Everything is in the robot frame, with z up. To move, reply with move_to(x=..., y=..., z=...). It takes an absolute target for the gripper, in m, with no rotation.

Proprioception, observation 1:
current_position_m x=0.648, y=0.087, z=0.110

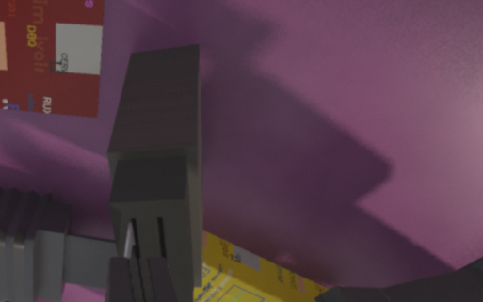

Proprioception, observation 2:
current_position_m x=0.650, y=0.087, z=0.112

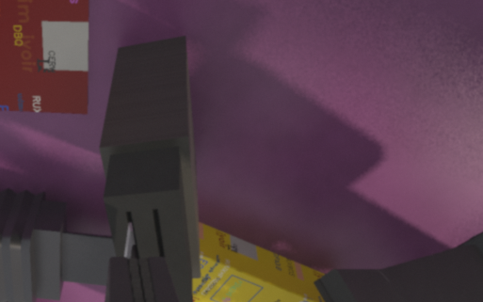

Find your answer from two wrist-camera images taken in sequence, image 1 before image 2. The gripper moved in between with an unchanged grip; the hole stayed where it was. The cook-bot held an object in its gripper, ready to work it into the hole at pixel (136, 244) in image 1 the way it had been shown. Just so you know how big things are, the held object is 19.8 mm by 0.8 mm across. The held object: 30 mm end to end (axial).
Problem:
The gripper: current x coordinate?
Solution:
0.650

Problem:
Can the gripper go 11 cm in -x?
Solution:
move_to(x=0.540, y=0.087, z=0.112)
